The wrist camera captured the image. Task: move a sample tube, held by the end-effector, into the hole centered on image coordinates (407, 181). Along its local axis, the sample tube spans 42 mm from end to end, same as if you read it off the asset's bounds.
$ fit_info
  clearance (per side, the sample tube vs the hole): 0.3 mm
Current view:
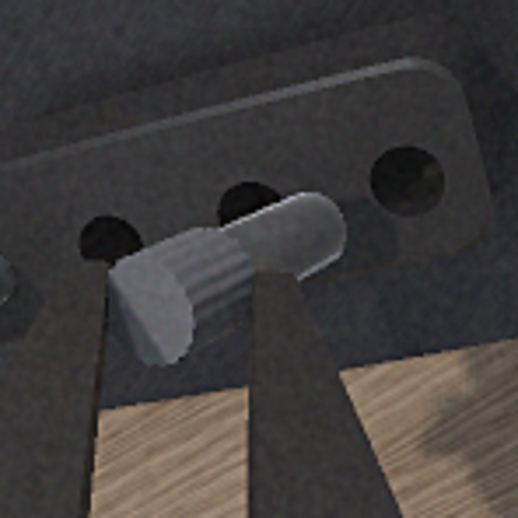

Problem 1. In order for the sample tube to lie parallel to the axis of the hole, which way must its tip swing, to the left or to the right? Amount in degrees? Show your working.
Tip at (316, 227)
30 mm back along its center line: (204, 283)
If it were straight, that would be at (277, 314)
The difference has a component of 80.8 px to the left
At about 7.6 px/mm, that's 80.8 / 7.6 = 10.6 mm
Its tail end leans asin(10.6 / 30) = 21° that way, so its tip points to the right
Answer: Left, 21°

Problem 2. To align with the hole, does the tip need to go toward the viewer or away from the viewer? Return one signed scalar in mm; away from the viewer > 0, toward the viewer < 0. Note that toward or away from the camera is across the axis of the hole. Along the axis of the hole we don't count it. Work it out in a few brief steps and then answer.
Tip at (316, 227), hole at (407, 181)
Gap along the axis ≈ 13.5 mm
Pushed straight in, it lands at (330, 196)
Its miss has a component of 40.2 px away from the viewer
Scale that way ≈ 5.71 px/mm
Offset = 40.2 / 5.71 = 7.0 mm
Answer: -7.0

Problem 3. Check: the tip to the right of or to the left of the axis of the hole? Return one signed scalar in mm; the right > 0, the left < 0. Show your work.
Tip at (316, 227), hole at (407, 181)
Gap along the axis ≈ 13.5 mm
Pushed straight in, it lands at (330, 196)
Its miss has a component of 67.8 px to the left
Scale that way ≈ 6.14 px/mm
Offset = 67.8 / 6.14 = 11.0 mm
Answer: -11.0

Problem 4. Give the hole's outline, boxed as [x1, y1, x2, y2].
[370, 145, 444, 216]

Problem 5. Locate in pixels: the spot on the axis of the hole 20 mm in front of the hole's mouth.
(394, 228)

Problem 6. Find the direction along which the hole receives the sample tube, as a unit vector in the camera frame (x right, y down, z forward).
[0.24, -0.40, 0.89]

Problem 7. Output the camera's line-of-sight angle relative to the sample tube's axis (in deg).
34°

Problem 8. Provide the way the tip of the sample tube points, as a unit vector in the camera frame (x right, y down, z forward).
[0.56, -0.27, 0.78]
